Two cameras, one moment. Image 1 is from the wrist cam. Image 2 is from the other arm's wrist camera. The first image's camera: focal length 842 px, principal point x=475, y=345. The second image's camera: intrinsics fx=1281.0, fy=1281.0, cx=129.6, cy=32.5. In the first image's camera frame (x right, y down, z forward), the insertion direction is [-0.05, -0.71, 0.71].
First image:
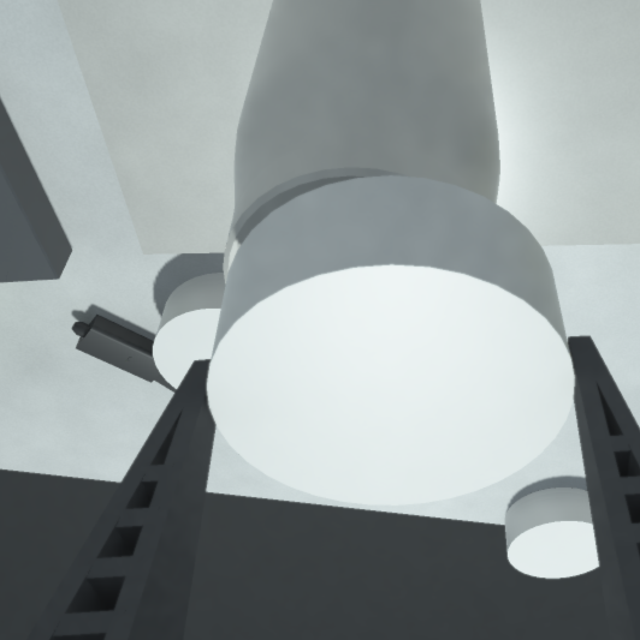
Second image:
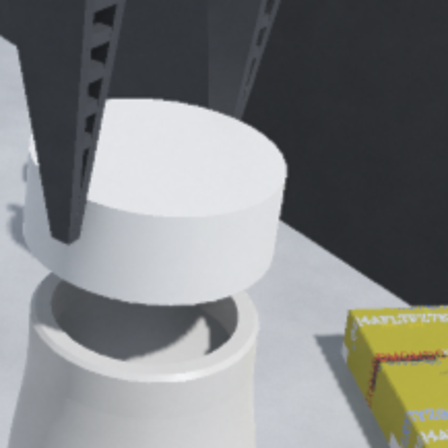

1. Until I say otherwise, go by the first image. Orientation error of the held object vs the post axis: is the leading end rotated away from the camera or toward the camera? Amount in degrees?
0.7 degrees toward
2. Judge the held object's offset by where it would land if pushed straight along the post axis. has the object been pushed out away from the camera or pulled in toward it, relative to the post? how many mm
pulled in toward the camera, 6 mm
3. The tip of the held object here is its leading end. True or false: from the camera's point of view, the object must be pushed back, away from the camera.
True
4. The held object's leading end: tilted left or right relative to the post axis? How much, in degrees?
1.4 degrees left
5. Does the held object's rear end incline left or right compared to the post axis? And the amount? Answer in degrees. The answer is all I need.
1.4 degrees right
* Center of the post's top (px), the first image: x=362, y=286
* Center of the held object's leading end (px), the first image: x=393, y=311
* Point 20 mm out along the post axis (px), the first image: x=356, y=370
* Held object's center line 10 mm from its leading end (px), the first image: x=394, y=357
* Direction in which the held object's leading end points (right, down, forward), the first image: [-0.07, -0.72, 0.69]
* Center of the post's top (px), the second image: x=144, y=307
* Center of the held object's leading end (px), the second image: x=148, y=235
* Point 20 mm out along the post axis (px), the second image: x=152, y=221
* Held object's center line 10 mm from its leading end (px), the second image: x=153, y=192
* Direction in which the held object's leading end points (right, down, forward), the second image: [-0.10, 0.93, 0.36]
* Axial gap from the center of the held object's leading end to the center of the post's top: 12 mm
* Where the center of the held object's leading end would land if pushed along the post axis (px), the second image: x=143, y=285
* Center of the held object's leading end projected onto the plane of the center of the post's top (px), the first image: x=395, y=262
